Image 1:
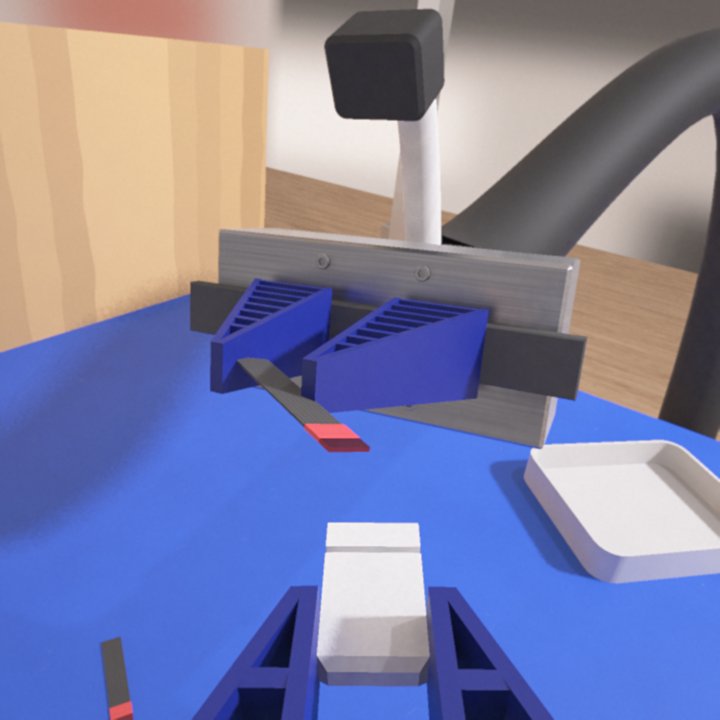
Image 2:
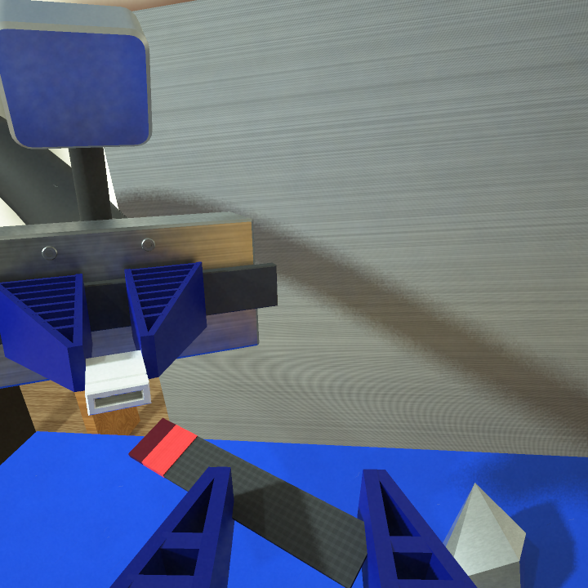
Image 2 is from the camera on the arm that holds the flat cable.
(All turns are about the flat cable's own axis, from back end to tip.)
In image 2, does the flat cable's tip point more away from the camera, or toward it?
Away
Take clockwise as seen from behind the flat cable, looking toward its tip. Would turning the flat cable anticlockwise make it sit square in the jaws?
No
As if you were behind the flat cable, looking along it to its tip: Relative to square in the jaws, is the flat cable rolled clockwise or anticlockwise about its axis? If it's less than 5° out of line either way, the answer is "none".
Anticlockwise
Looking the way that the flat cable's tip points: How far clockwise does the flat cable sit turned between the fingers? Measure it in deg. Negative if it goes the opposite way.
-19.2
